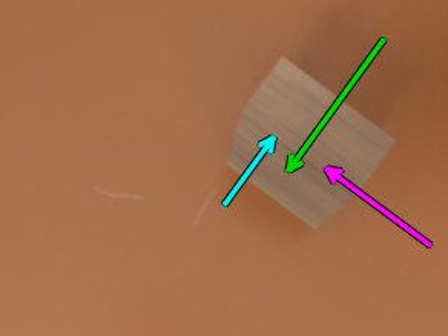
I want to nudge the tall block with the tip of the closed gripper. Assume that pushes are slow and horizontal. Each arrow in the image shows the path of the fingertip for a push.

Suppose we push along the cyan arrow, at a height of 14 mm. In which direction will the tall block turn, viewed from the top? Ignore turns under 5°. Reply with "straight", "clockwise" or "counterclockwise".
clockwise

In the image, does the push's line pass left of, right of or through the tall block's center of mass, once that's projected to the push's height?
Left of it

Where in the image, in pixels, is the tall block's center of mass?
[300, 153]

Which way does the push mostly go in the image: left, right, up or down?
up

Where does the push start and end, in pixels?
From [225, 203] to [272, 138]
